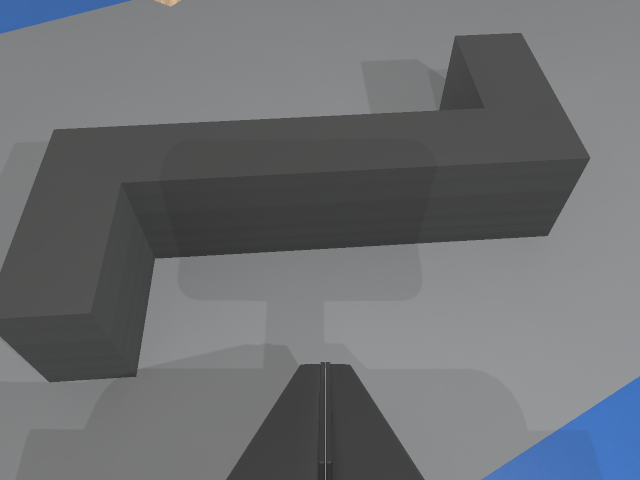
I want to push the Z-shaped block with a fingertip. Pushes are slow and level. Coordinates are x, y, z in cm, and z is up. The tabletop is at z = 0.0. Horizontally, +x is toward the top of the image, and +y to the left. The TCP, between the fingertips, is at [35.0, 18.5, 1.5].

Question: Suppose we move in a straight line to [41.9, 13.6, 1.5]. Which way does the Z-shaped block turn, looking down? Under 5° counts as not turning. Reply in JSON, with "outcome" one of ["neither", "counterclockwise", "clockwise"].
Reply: {"outcome": "counterclockwise"}

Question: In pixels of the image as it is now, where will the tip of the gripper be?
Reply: [482, 159]

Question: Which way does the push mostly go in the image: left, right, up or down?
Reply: up

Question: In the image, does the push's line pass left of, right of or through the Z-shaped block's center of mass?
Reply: Right of it
